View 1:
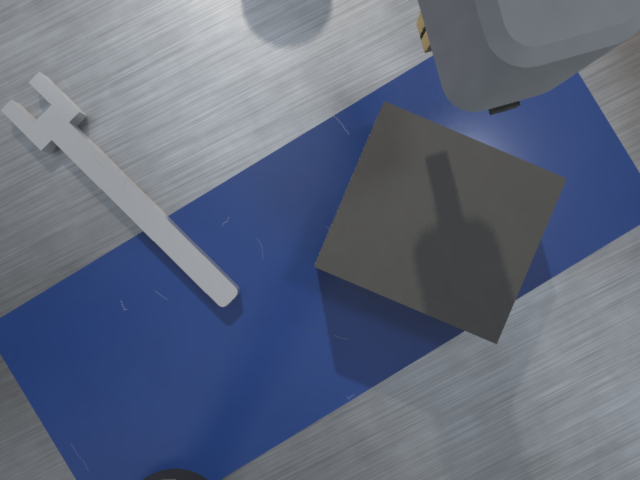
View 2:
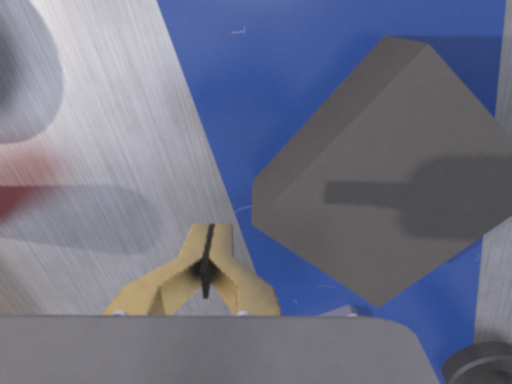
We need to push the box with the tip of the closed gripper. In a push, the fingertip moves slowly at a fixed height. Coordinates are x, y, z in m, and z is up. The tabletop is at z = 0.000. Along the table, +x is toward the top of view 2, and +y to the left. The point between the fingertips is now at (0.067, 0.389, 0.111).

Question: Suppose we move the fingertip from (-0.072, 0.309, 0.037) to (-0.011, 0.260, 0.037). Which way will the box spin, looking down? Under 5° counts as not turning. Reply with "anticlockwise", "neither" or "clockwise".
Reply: anticlockwise
